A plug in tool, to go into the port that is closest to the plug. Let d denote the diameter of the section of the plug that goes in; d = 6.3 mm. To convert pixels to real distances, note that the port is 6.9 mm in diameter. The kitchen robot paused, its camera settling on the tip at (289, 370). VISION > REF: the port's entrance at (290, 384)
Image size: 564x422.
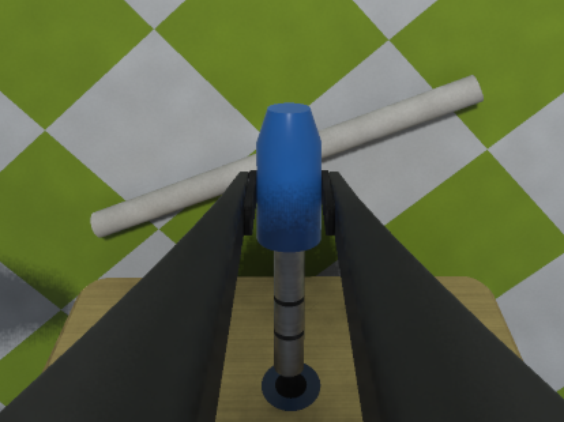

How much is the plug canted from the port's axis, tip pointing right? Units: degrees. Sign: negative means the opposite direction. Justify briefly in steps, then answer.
Tip at (289, 370)
50 mm back along its center line: (289, 142)
If it were straight, that would be at (287, 161)
The difference has a component of 1.4 px right
At about 5.17 px/mm, that's 1.4 / 5.17 = 0.3 mm
Its back end leans asin(0.3 / 50) = 0° that way
Answer: 0
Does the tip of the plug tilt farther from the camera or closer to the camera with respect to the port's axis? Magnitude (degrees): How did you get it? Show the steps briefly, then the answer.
If it were straight, the plug would be seen about 43° from end-on
It's seen about 53° from end-on
Its back end leans 53 - 43 = 10° farther from the camera, so its tip points closer to the camera
Answer: closer, 10°
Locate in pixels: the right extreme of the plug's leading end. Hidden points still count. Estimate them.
(299, 370)
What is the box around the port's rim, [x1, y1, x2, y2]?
[275, 371, 306, 398]
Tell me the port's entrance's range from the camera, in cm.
14.9 cm
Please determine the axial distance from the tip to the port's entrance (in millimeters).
4.4 mm
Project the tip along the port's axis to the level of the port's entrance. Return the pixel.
(289, 386)
